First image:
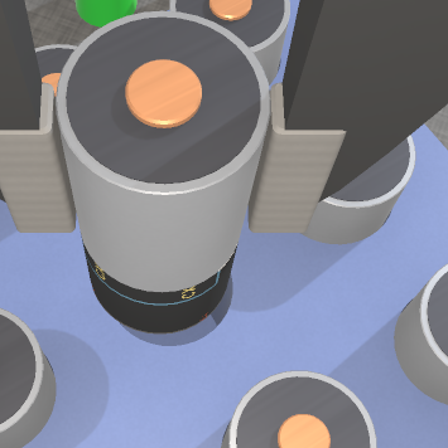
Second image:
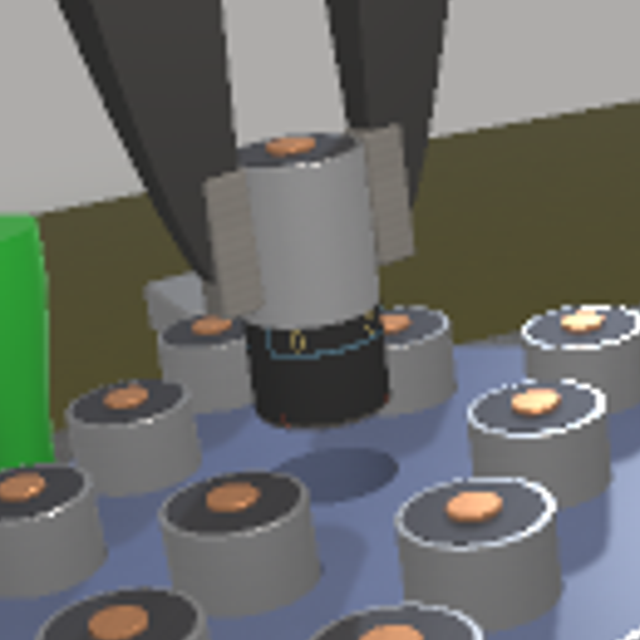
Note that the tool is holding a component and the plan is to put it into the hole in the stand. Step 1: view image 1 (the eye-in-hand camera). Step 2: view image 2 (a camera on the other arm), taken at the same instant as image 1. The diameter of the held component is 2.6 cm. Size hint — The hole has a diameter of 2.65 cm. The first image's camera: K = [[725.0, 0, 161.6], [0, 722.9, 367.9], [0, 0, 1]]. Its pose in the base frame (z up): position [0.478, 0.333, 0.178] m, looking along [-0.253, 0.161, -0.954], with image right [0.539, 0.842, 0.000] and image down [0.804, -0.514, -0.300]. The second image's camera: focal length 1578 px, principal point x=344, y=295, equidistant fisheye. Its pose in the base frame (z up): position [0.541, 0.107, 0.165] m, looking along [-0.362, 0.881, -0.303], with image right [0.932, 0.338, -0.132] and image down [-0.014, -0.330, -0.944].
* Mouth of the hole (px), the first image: x=169, y=286
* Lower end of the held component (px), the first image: x=159, y=269
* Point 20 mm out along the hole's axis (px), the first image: x=170, y=242
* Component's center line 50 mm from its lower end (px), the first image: x=163, y=96
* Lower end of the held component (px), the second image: x=323, y=404
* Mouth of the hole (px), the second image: x=331, y=475
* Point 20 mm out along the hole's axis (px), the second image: x=317, y=381
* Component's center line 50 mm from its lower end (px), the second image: x=291, y=149
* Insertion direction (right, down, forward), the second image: [0.13, 0.94, 0.30]
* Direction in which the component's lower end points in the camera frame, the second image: [0.11, 0.94, 0.31]
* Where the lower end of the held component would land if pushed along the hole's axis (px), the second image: x=334, y=483
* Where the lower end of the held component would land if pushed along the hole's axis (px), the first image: x=159, y=303

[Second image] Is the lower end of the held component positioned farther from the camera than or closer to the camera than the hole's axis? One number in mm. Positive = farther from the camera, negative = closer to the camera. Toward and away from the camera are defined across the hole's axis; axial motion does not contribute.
-4.3

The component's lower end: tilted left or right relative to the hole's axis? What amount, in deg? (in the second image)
Left, 1°

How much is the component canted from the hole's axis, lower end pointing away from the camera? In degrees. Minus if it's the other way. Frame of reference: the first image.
1
